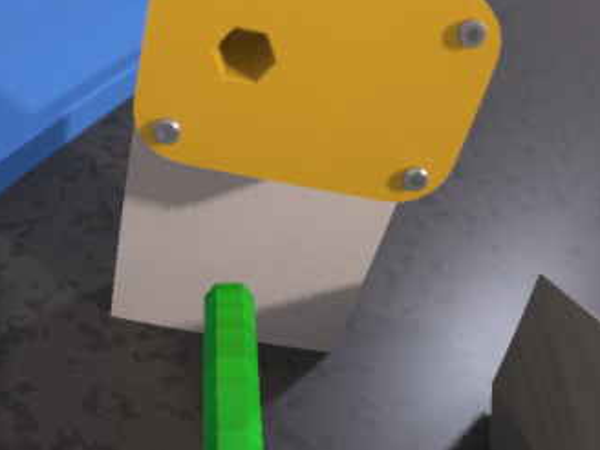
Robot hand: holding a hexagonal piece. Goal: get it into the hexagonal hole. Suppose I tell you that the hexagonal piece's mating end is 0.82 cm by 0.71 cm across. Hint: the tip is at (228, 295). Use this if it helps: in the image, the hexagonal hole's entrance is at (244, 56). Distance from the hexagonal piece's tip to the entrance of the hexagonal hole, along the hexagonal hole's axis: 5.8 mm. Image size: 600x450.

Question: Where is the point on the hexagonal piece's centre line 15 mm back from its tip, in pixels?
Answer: (230, 371)

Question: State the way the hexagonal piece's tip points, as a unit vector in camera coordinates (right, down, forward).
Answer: [-0.05, -0.59, 0.80]

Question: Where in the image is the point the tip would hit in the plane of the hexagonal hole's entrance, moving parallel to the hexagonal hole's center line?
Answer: (230, 271)

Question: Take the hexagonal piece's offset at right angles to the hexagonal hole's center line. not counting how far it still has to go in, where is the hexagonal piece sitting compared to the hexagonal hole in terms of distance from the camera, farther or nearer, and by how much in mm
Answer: farther, 39.9 mm

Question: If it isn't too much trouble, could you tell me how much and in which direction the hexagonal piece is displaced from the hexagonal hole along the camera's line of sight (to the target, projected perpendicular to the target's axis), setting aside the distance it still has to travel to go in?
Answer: 39.9 mm away from the camera

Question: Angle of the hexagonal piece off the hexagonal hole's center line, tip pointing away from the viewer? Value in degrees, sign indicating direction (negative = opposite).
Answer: -6

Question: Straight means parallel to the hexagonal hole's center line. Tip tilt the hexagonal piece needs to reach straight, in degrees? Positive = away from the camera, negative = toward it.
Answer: +6°

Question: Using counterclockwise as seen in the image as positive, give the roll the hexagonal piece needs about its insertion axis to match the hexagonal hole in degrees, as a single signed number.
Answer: -10

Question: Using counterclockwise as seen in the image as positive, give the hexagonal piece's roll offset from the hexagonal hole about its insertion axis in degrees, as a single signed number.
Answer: 10

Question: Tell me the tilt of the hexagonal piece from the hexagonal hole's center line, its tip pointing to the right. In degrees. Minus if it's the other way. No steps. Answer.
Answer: -4

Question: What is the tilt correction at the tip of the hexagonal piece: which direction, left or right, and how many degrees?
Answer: Right, 4°
